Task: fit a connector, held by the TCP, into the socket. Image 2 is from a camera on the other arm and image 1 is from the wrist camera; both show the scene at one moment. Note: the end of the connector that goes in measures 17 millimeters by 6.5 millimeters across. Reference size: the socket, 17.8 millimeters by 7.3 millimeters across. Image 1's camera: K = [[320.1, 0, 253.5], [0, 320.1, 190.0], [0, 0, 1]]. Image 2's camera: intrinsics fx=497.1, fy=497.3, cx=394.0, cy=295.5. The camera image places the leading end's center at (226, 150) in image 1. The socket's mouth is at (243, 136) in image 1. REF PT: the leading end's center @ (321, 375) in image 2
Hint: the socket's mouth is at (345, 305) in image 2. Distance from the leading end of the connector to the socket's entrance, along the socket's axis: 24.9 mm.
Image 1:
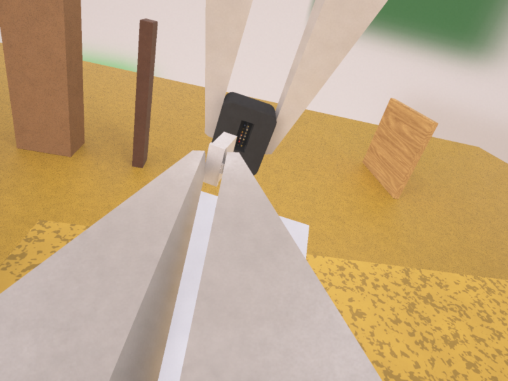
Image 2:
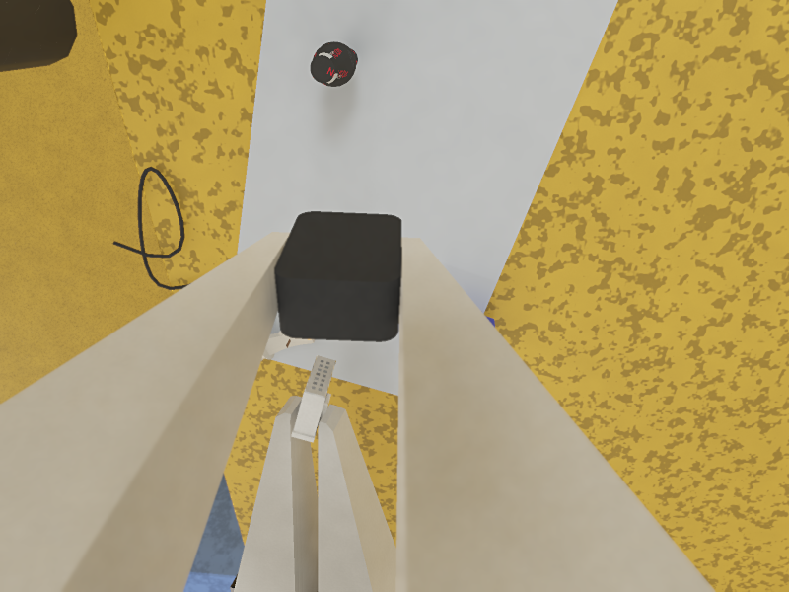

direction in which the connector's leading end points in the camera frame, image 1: [0.24, -0.46, 0.85]
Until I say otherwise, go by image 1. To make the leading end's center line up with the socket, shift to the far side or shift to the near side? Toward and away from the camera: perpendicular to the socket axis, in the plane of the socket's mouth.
far side
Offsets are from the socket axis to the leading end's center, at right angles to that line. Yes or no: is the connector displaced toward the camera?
Yes
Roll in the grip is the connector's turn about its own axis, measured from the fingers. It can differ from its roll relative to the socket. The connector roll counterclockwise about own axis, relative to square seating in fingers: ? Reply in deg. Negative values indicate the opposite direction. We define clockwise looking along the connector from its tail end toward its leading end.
-12
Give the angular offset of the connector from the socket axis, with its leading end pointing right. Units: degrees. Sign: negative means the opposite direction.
14
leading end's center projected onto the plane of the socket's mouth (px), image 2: (317, 306)
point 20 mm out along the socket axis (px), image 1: (241, 152)
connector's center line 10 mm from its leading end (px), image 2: (314, 397)
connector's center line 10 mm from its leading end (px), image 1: (220, 157)
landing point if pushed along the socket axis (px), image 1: (230, 130)
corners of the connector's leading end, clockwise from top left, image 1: (224, 131), (237, 136), (229, 167), (217, 163)
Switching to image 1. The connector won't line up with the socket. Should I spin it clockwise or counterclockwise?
Spin it 4° clockwise.
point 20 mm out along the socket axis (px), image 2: (346, 360)
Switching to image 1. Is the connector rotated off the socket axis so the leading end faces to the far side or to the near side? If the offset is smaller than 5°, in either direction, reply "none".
none
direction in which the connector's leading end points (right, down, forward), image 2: [0.28, -0.80, -0.53]
